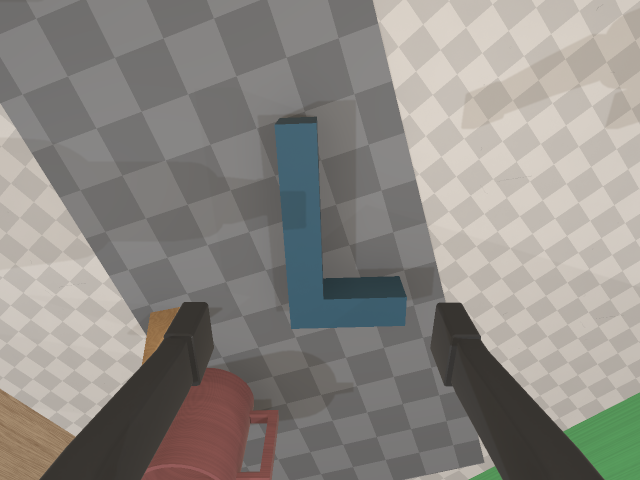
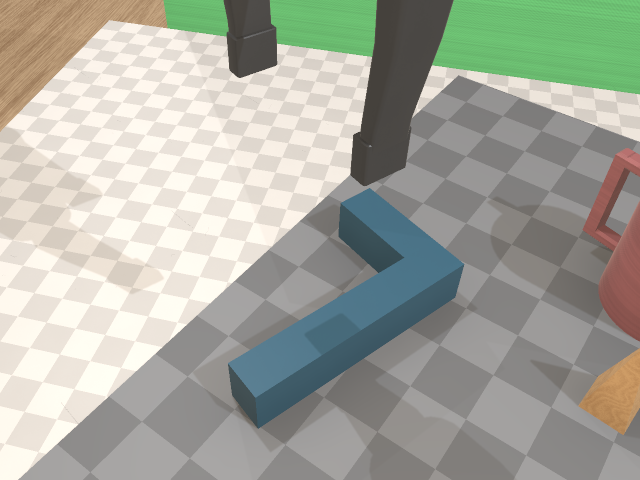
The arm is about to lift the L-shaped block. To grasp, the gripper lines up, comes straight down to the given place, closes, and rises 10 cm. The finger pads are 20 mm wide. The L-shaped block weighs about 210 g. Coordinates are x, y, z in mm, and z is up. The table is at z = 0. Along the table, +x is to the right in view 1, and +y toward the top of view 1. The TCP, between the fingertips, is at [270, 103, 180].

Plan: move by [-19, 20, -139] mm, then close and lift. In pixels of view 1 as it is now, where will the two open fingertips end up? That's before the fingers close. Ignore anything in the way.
[232, 181] and [358, 181]

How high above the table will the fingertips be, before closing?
41 mm

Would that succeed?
No.

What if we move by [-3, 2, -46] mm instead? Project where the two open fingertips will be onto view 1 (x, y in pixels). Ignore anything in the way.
[228, 266] and [403, 266]

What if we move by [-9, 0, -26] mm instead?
[205, 290] and [397, 291]
